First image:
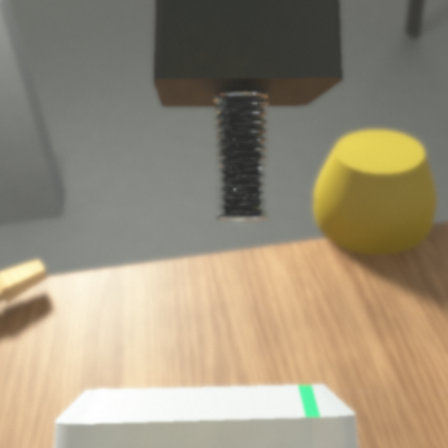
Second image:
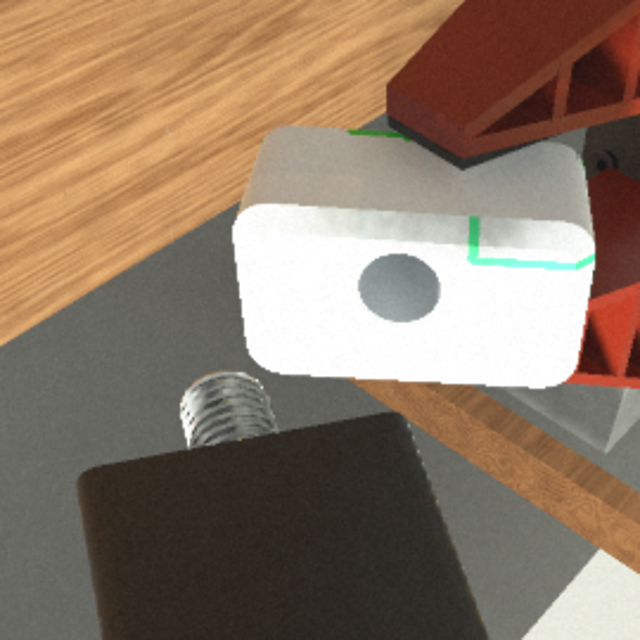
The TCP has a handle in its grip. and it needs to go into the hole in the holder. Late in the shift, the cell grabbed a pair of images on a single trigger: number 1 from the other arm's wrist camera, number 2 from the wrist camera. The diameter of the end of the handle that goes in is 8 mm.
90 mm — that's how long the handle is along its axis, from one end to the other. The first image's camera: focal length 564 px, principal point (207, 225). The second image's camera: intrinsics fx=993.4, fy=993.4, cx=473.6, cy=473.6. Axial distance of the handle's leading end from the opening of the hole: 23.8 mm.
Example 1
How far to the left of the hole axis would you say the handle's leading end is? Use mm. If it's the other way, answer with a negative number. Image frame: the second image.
15.1
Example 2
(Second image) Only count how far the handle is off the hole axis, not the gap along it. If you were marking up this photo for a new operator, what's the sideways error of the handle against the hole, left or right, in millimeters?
Left, 15.1 mm
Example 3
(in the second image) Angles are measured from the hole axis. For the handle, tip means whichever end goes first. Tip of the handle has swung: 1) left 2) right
1
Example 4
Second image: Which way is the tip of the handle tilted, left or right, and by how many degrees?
Left, 20 degrees
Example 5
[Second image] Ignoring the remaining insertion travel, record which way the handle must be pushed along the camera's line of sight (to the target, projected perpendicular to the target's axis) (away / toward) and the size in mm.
Away, 0.7 mm
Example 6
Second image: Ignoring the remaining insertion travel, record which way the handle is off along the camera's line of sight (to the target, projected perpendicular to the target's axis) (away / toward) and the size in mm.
Toward, 0.7 mm
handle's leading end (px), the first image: (242, 219)
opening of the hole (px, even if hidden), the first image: (230, 388)
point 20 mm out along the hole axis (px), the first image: (224, 213)
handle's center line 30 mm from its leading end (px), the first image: (240, 9)
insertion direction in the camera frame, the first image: [0.02, 0.96, -0.28]
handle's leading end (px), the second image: (223, 402)
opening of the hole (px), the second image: (399, 291)
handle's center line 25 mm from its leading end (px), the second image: (280, 614)
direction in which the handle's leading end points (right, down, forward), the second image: [-0.33, -0.69, 0.64]
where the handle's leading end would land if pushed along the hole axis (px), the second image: (264, 256)
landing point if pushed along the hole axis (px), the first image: (249, 388)
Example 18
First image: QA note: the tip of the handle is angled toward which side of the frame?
Left
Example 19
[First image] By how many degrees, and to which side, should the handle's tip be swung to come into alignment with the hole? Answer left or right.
2 degrees, right
